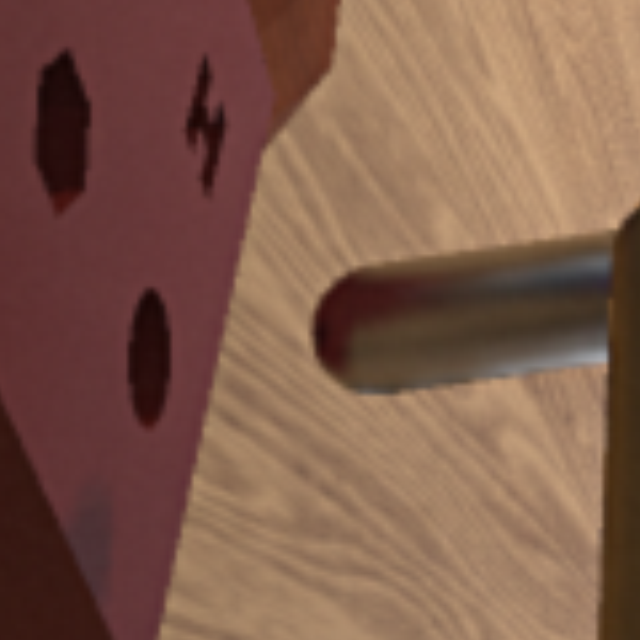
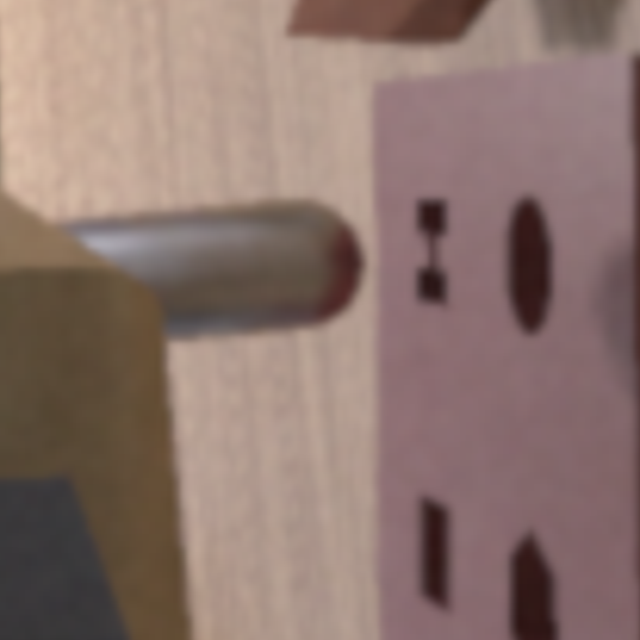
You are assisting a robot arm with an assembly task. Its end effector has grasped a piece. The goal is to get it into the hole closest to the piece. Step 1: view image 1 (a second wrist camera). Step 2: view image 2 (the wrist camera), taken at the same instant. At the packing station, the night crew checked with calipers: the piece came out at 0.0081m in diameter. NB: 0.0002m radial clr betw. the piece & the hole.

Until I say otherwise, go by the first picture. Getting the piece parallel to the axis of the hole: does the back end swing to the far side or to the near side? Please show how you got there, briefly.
If it were straight, the piece would be seen about 77° from end-on
It's seen about 73° from end-on
Its back end leans 77 - 73 = 4° to the near side, so its tip points to the far side
So: far side
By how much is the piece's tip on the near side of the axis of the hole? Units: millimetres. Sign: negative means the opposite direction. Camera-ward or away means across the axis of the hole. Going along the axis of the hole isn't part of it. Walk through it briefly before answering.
The first picture: tip at (314, 338), hole at (150, 358)
The second picture: tip at (361, 257), hole at (528, 265)
Let g be the gap along the axis, d the offset away from the first picture's camera, and s the offset downward in the first picture
s ≈ -0.7 mm
In the first picture it looks 9.5 mm out along the axis: 0.96 g + 0.28 d = 9.5
In the second picture it looks -0.4 mm across the axis (down is positive): -0.82 d - 0.58 s = -0.4
Solving: g = 9.6 mm, d = 1.0 mm
So: -1.0
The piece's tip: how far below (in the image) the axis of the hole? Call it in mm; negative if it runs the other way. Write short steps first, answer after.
Tip at (314, 338), hole at (150, 358)
Gap along the axis ≈ 9.6 mm
Pushed straight in, it lands at (155, 346)
Its miss has a component of 12.0 px toward the top of the picture
Scale that way ≈ 16.48 px/mm
Offset = 12.0 / 16.48 = 0.7 mm
So: -0.7
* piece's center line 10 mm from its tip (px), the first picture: (475, 315)
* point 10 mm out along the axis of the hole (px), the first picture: (316, 350)
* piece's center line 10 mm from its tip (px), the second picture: (197, 273)
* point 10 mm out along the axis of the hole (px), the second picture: (361, 263)
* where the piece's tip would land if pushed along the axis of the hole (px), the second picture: (521, 258)
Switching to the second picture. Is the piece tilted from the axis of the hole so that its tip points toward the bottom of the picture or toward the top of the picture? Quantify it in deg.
6 deg up
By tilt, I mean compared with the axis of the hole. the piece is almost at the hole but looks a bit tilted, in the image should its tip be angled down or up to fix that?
its tip should be angled down.
